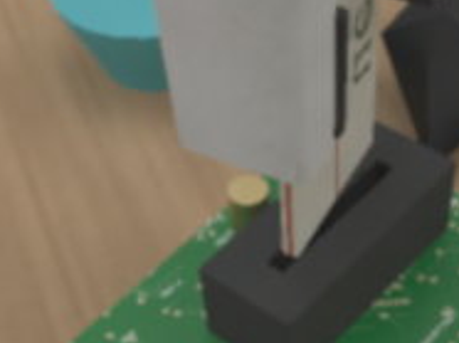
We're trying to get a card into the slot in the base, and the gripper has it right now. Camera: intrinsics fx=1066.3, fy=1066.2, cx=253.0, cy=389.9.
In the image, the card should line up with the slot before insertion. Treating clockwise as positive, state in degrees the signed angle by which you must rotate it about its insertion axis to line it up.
+13°

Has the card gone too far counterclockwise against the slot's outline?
Yes
